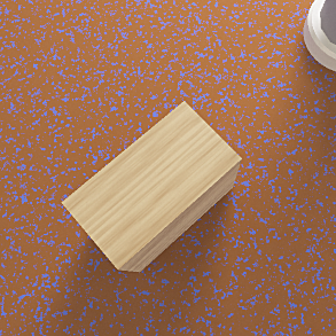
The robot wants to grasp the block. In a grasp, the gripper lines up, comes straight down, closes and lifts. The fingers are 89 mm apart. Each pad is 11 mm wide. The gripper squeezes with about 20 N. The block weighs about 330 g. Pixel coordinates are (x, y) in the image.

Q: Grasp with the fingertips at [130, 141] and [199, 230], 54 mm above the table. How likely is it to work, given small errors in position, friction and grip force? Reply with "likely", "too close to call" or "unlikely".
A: likely
